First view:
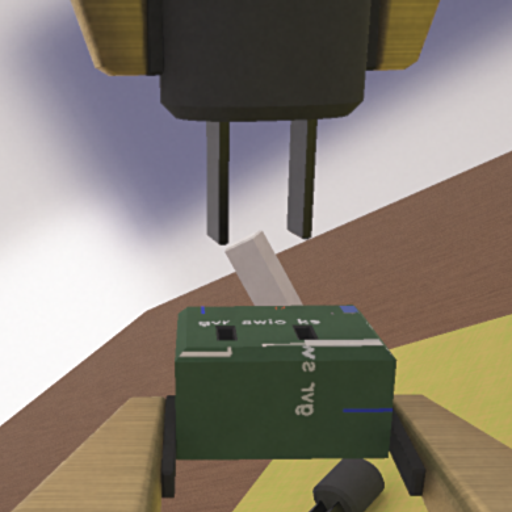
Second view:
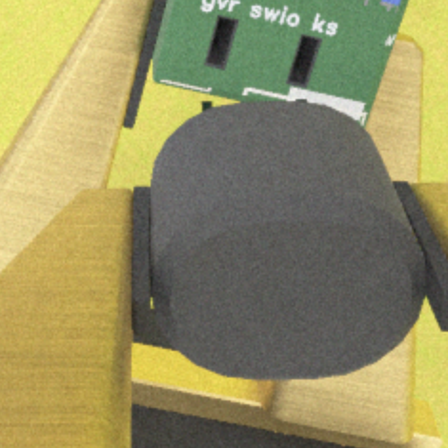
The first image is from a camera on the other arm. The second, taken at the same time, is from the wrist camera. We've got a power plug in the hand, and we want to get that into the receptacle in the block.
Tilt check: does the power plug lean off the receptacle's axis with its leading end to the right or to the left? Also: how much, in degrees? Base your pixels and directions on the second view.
Right, 1 degree
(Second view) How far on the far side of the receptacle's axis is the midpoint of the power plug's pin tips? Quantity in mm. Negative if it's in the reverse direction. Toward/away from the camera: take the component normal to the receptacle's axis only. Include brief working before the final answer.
The second view: leading end at [253, 119], receptacle at [262, 52]
The first view: leading end at [258, 238], receptacle at [265, 332]
Let g be the gap along the axis, d the offset away from the second view's camera, and s the offset to the right in the second view
s ≈ -4.0 mm
In the second view it looks 8.4 mm out along the axis: 0.34 g + 0.94 d + 0.03 s = 8.4
In the first view it looks 13.9 mm out along the axis: 0.96 g - 0.24 d + 0.17 s = 13.9
Solving: g = 16.0 mm, d = 3.3 mm
Answer: 3.3
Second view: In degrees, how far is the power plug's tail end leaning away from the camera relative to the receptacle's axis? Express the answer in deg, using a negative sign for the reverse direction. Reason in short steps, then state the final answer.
If it were straight, the power plug would be seen about 23° from end-on
It's seen about 25° from end-on
Its tail end leans 25 - 23 = 2° further from the camera, so its leading end points nearer to the camera
Answer: 2
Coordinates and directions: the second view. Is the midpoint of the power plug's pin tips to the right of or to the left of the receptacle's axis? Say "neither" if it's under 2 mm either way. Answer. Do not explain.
Left
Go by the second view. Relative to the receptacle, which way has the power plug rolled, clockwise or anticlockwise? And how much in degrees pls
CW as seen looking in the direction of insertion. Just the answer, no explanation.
Anticlockwise, 15 degrees
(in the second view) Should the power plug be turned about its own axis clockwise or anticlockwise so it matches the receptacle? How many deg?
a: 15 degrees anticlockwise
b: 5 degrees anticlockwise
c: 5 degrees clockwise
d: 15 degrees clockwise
d
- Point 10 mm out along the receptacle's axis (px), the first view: [267, 271]
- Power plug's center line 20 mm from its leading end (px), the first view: [261, 94]
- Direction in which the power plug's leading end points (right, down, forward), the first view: [0.01, 0.92, 0.39]
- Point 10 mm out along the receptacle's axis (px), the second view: [270, 75]
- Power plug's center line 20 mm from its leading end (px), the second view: [267, 189]
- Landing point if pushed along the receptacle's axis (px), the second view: [242, 78]
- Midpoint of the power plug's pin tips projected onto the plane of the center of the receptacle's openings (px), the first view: [256, 341]
